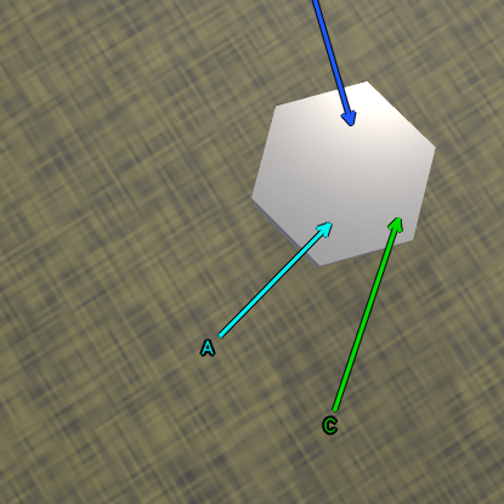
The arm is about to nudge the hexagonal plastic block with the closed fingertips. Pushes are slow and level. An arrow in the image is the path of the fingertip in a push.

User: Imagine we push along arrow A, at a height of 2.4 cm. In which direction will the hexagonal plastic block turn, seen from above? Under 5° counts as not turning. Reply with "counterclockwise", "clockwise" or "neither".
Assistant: counterclockwise
